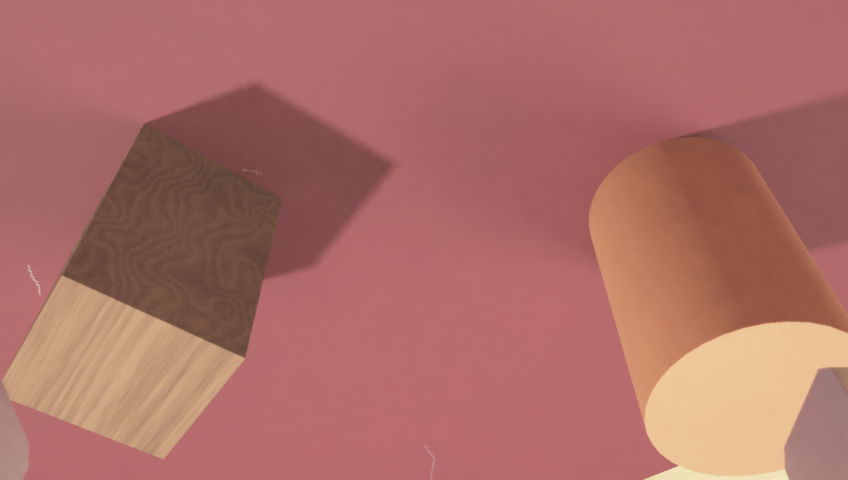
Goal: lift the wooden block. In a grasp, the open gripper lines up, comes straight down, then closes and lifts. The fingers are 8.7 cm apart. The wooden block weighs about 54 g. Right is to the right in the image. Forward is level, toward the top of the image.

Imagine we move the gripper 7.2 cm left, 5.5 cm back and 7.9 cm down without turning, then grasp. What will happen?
It's held firmly, and lifts cleanly.
